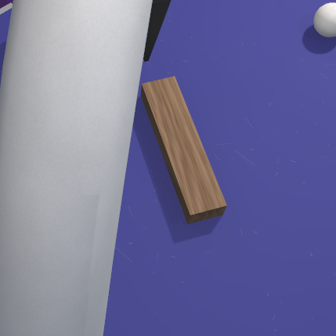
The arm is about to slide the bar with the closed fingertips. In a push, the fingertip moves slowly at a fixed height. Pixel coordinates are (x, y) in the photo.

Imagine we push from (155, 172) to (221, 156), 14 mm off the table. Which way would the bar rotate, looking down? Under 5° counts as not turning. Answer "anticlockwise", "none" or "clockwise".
anticlockwise
